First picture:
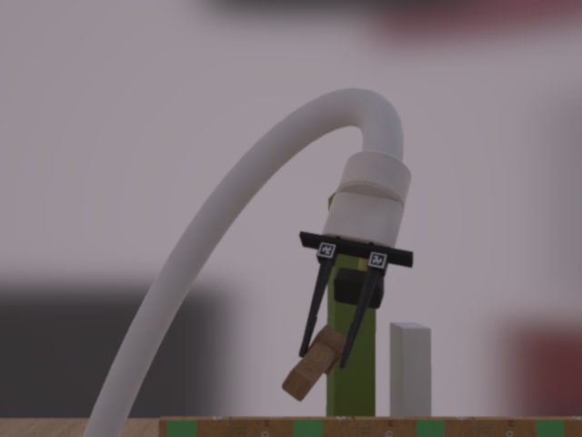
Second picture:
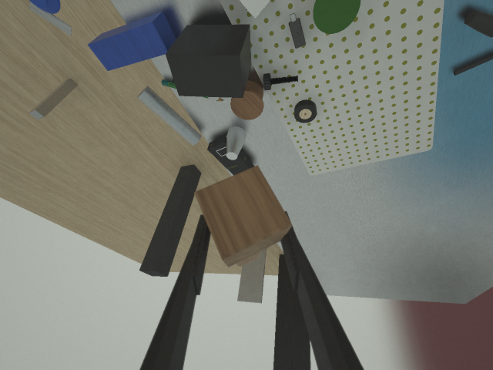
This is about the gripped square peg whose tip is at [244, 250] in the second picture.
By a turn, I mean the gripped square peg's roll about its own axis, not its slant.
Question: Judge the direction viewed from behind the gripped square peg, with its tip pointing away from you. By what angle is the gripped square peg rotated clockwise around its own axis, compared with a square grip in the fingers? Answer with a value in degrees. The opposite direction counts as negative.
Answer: -23

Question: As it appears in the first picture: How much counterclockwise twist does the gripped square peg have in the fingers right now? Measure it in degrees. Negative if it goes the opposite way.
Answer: -23
